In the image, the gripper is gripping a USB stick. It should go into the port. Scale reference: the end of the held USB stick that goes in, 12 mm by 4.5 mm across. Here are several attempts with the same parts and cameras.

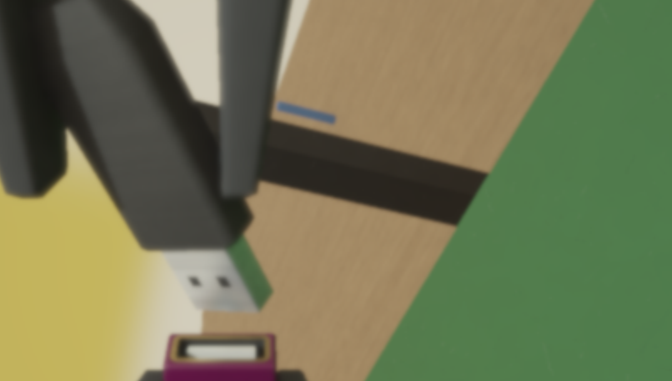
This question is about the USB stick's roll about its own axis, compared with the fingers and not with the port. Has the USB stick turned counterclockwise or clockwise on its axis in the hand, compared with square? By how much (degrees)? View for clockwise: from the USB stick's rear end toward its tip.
31° clockwise
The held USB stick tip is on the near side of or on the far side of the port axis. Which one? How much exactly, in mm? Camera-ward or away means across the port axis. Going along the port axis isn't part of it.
3.2 mm to the far side
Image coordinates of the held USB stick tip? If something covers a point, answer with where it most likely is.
[234, 301]
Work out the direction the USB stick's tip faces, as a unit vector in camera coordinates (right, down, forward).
[0.40, 0.77, 0.50]
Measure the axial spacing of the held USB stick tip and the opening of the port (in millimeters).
5.7

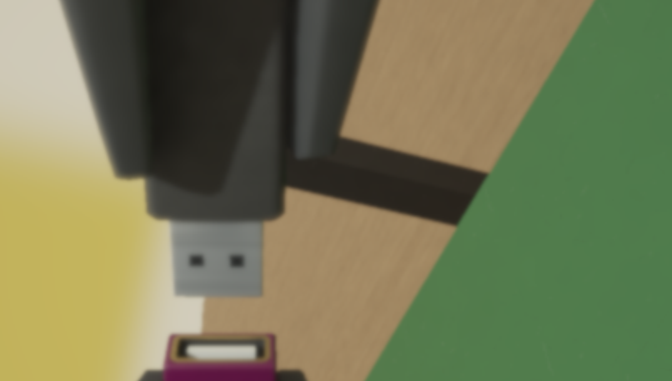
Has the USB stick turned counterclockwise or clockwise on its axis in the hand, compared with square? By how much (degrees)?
17° clockwise
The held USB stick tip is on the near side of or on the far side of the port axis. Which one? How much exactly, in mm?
0.2 mm to the far side
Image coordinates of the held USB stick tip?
[218, 289]
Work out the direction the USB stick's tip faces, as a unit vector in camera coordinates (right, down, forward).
[-0.01, 0.87, 0.49]
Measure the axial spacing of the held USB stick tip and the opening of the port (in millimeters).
9.7

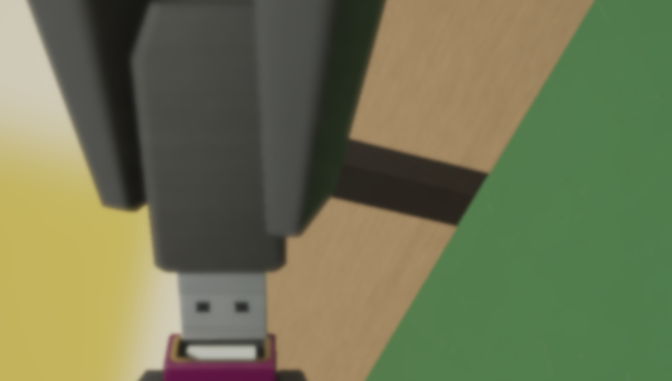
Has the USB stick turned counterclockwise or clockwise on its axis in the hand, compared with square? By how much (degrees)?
19° counterclockwise
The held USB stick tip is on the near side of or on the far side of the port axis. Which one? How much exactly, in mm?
1.3 mm to the far side
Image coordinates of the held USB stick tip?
[225, 330]
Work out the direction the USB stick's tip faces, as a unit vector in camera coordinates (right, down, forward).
[0.01, 0.84, 0.54]
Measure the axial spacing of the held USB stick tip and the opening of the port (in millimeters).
2.2

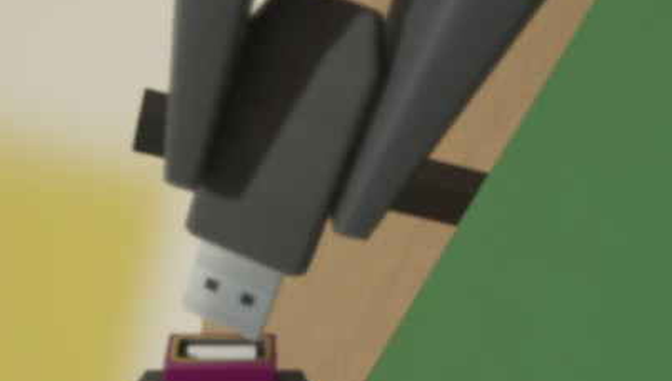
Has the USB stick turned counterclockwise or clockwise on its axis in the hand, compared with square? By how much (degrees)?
15° clockwise
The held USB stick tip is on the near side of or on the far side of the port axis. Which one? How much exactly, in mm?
2.0 mm to the far side
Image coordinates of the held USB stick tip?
[222, 318]
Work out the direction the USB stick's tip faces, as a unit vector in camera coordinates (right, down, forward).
[-0.30, 0.84, 0.45]
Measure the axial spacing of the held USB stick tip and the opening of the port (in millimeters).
3.7

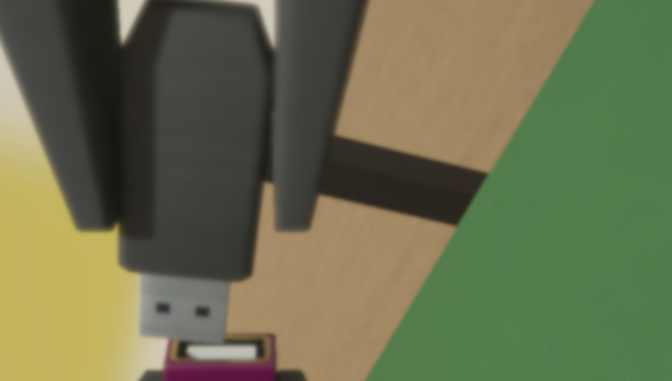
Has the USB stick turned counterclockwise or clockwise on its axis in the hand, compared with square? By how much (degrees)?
0°
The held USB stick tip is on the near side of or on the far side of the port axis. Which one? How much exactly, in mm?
0.9 mm to the far side
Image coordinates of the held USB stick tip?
[182, 330]
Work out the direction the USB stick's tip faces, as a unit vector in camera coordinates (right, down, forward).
[-0.11, 0.80, 0.59]
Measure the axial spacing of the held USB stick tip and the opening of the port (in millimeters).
2.8

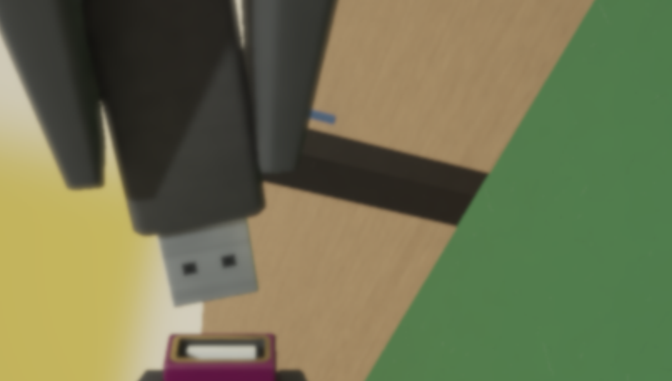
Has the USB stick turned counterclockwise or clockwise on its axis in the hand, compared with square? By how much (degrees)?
0°
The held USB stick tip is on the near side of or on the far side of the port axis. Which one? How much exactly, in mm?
2.1 mm to the far side
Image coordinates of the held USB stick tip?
[214, 292]
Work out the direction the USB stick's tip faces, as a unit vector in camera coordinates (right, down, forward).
[0.13, 0.86, 0.49]
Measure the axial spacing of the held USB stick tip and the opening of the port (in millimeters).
8.0

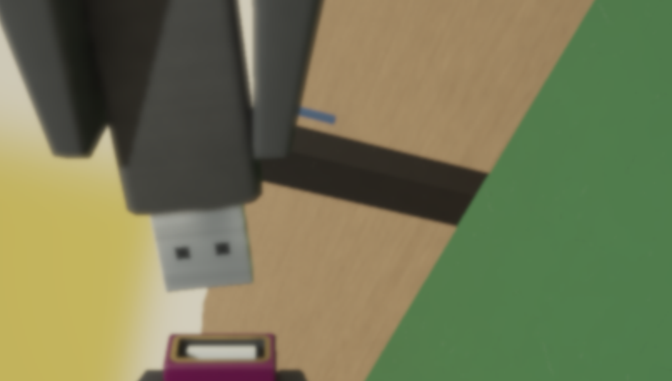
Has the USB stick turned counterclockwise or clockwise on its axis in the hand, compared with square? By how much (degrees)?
0°
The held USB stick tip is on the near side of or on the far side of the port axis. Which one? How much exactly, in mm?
1.1 mm to the far side
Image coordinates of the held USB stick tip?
[210, 280]
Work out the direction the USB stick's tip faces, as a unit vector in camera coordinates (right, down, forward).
[0.12, 0.89, 0.45]
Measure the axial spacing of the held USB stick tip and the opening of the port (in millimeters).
10.5

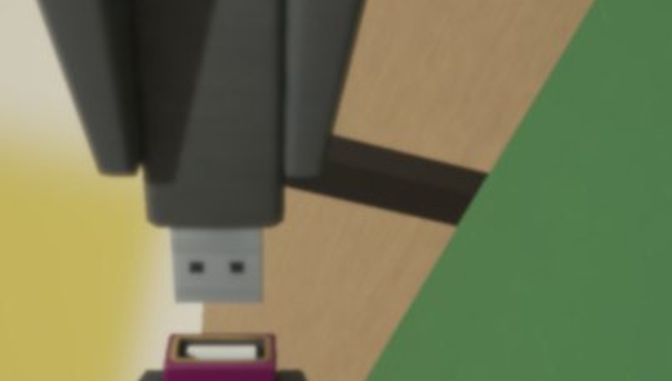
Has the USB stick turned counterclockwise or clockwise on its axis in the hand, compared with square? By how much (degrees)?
0°
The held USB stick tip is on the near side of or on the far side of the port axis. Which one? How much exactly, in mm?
0.0 mm
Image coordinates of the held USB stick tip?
[219, 295]
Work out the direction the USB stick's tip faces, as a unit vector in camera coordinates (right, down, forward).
[0.00, 0.87, 0.49]
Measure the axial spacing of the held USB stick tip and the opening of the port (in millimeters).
8.8
